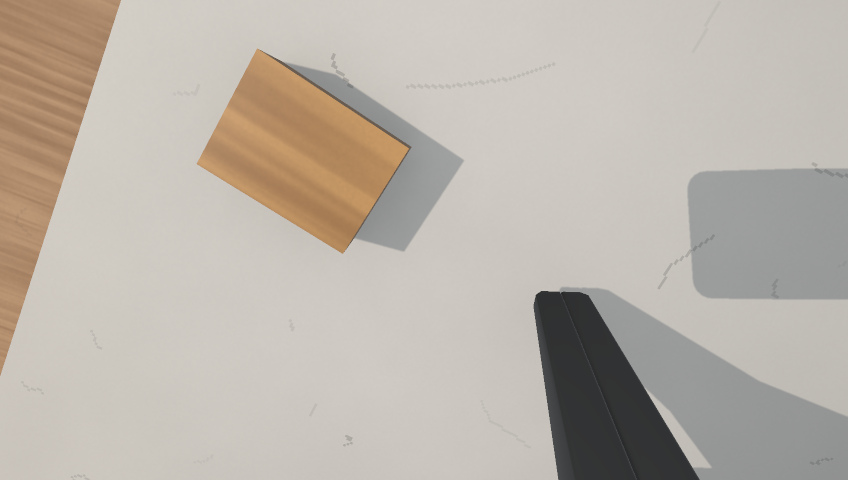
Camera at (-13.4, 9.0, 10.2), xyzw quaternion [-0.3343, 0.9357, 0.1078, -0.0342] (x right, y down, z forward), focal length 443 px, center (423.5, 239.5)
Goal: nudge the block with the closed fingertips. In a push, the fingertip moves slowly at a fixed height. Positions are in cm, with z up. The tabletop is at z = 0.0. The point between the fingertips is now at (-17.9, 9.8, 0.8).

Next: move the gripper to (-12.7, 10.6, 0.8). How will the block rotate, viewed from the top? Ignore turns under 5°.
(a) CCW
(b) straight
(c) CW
b
